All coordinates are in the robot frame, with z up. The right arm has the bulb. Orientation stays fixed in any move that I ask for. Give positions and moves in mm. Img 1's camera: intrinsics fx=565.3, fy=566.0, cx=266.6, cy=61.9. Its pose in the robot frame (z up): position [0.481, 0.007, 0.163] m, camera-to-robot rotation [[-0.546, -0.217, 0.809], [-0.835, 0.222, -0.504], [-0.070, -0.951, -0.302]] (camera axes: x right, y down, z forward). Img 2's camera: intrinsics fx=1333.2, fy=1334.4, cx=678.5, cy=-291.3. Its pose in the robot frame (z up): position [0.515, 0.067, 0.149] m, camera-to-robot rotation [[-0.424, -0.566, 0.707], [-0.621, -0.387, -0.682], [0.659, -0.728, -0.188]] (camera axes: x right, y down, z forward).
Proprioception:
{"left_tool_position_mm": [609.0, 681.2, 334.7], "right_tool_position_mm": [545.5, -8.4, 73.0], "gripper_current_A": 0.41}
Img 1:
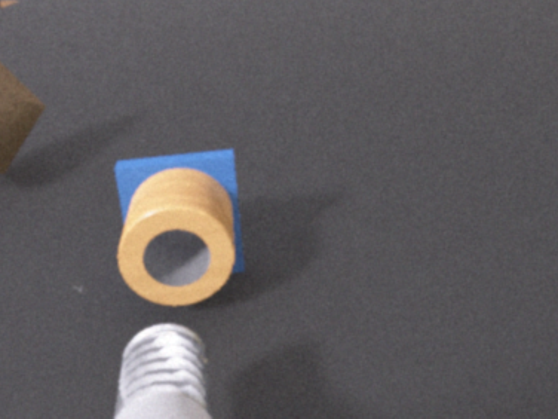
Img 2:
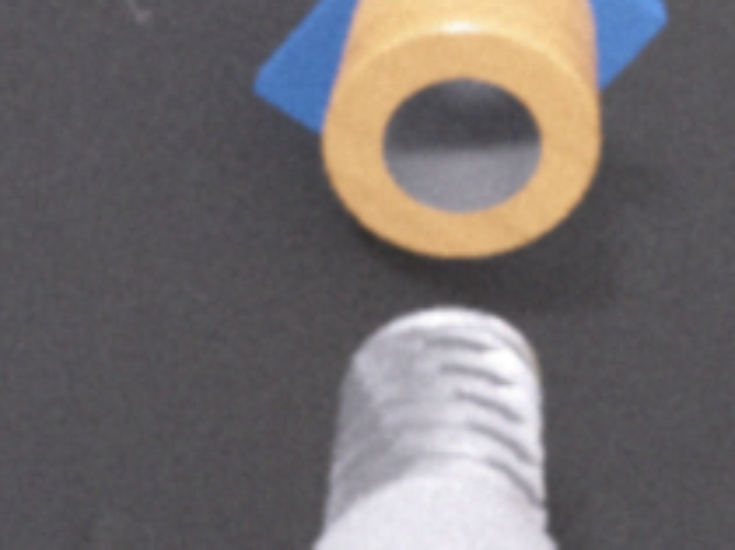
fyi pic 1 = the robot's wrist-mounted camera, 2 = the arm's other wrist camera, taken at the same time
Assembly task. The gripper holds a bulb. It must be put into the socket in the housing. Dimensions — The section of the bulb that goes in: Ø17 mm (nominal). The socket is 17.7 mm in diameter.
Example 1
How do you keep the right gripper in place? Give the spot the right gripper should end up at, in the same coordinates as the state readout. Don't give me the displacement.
[545.5, -8.4, 73.0]
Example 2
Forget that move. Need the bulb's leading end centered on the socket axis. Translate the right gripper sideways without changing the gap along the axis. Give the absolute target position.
[545.5, -8.4, 71.6]
